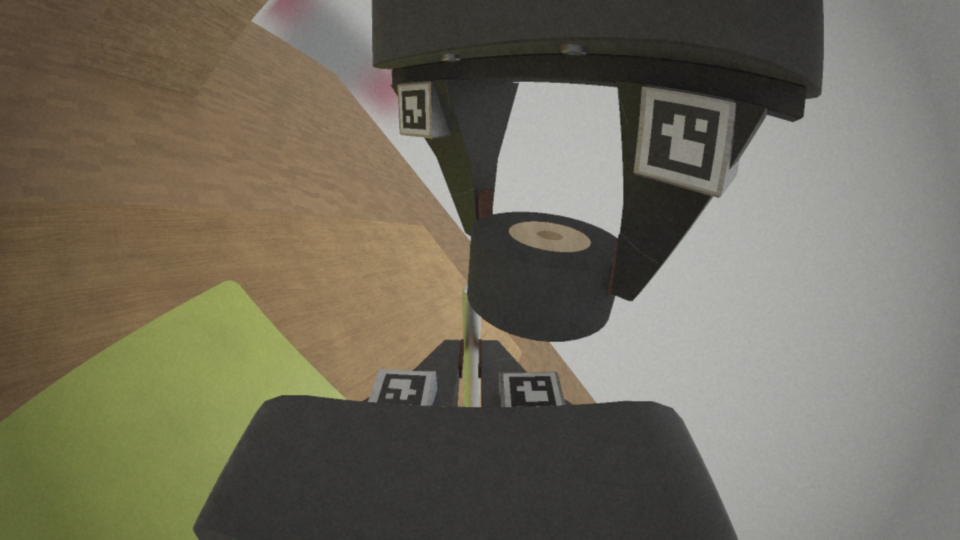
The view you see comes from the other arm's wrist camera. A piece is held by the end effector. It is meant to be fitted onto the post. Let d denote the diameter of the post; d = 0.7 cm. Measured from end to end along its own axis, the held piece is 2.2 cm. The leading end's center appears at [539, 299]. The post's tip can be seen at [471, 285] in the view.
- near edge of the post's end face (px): [470, 288]
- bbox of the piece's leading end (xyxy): [467, 267, 609, 343]
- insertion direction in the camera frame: [0.00, 0.94, 0.35]
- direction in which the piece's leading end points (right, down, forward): [-0.07, 0.90, 0.44]
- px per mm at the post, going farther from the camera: 1.1
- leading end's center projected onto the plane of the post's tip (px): [538, 309]
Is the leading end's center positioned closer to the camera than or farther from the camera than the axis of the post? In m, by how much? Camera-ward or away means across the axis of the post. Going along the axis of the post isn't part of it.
0.0179 m closer
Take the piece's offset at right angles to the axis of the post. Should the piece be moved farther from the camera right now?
Yes
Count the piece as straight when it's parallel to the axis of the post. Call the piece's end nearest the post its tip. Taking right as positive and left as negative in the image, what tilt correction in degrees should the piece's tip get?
4.5°
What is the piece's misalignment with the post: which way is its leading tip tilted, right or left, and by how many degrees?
Left, 4.5 degrees
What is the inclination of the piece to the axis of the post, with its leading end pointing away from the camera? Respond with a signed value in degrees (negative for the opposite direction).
5.3
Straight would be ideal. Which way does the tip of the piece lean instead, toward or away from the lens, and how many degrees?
Away from the lens, 5.3°
